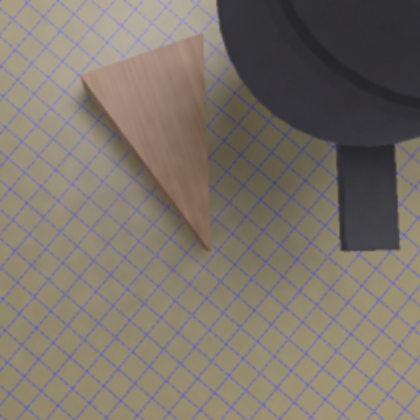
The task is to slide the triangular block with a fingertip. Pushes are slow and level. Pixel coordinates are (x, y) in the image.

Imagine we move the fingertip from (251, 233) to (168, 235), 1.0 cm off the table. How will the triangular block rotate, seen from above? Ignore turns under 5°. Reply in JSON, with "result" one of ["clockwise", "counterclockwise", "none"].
{"result": "clockwise"}
